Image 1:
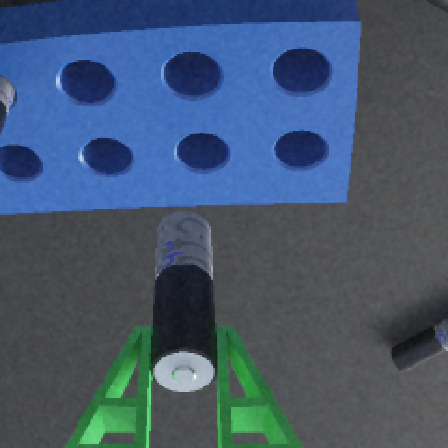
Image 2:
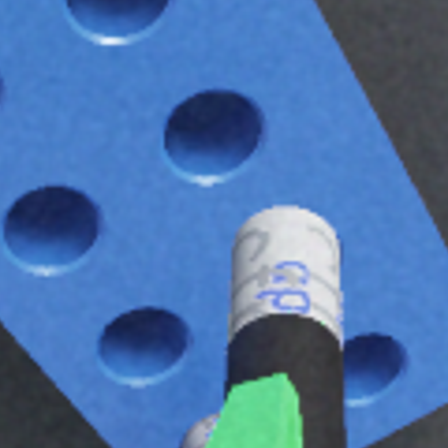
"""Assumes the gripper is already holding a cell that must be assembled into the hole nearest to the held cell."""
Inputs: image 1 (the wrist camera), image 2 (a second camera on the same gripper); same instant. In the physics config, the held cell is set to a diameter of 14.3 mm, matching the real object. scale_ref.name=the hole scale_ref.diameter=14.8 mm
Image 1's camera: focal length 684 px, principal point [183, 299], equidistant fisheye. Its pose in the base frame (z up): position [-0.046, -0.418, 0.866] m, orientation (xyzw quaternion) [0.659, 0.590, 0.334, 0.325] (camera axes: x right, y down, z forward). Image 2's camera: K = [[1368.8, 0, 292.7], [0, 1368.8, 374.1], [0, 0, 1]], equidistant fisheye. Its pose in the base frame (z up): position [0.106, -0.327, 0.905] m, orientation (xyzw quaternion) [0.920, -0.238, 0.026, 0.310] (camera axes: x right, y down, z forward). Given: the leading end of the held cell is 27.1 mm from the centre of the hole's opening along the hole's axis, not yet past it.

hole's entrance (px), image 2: [213, 137]
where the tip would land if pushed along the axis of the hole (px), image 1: [189, 160]
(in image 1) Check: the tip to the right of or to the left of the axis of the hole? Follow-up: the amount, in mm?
left, 4 mm
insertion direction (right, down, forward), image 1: [0.06, -0.83, 0.55]
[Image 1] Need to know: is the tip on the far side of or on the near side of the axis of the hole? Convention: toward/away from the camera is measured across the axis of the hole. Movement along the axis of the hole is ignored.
far side
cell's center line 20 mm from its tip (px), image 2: [284, 346]
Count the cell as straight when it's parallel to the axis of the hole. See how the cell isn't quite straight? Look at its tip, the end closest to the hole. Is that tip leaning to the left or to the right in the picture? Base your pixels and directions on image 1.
Left
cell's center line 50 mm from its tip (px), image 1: [183, 372]
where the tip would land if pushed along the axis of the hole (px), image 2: [241, 147]
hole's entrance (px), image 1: [202, 153]
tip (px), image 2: [285, 248]
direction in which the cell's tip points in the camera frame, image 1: [0.00, -0.67, 0.74]
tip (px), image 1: [183, 231]
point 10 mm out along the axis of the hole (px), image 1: [200, 178]
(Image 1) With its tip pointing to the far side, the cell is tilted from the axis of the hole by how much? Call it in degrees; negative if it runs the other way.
14
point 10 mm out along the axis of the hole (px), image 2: [227, 171]
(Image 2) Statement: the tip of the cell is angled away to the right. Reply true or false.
true
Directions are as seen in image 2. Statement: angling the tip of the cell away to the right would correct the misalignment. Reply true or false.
false
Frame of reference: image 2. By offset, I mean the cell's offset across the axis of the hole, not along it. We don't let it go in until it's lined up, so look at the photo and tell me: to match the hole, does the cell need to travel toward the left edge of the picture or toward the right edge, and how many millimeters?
Toward the left edge, 3 mm
